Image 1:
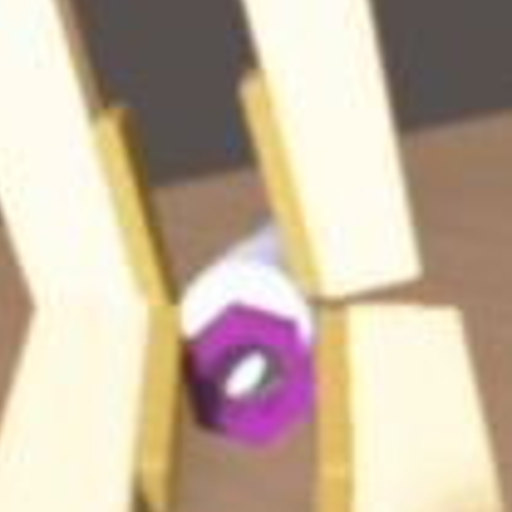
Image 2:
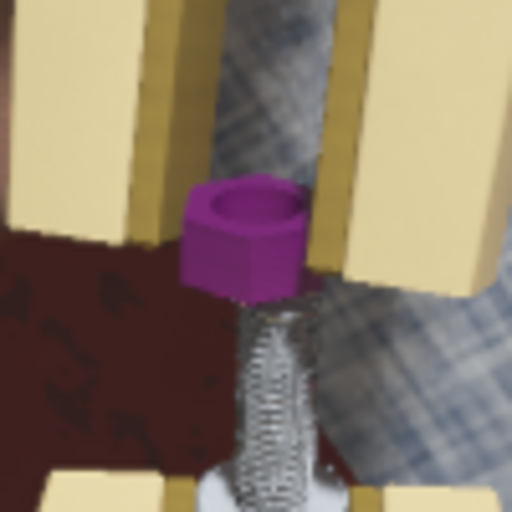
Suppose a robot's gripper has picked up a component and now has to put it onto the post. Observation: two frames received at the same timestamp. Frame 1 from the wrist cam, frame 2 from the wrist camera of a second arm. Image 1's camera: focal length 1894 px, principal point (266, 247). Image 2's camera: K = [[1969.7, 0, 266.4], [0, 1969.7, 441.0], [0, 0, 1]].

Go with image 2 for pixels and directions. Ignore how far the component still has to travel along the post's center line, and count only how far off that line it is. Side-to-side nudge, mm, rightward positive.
2 mm

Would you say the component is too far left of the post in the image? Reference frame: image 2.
Yes

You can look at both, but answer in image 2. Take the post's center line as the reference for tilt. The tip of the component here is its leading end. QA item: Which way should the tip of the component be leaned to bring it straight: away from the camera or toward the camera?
The tip should be leaned 11° away from the camera.

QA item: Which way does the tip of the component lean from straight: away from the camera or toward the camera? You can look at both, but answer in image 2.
The tip leans 11° toward the camera.
